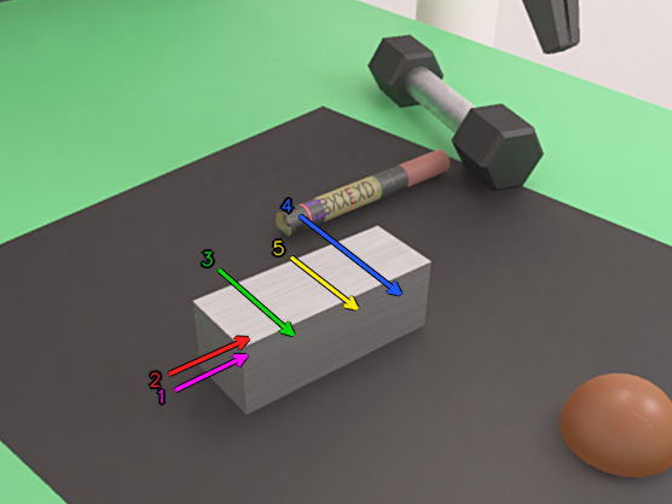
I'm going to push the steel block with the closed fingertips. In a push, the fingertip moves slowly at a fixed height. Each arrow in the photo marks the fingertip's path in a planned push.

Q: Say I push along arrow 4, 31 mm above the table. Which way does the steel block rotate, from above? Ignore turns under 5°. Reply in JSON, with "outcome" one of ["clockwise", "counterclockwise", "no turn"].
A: {"outcome": "clockwise"}

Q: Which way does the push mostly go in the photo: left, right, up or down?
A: right
